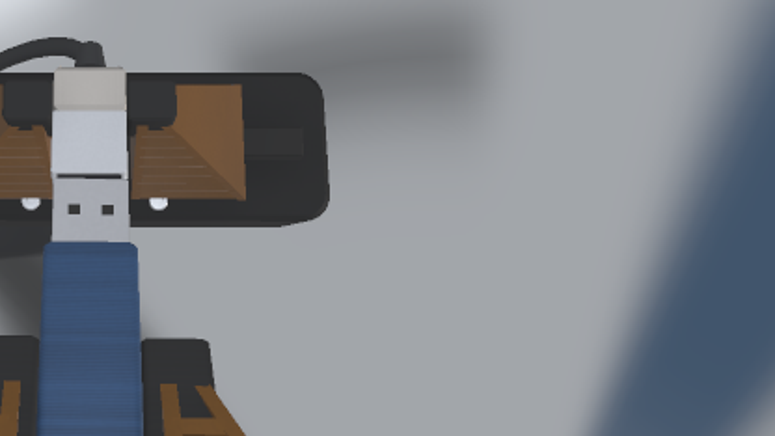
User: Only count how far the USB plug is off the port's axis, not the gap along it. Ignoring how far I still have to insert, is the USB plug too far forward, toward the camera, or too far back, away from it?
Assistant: It's too far forward.
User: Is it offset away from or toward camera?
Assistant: Toward
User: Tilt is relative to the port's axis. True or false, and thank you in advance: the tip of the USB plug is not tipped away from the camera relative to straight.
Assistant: False
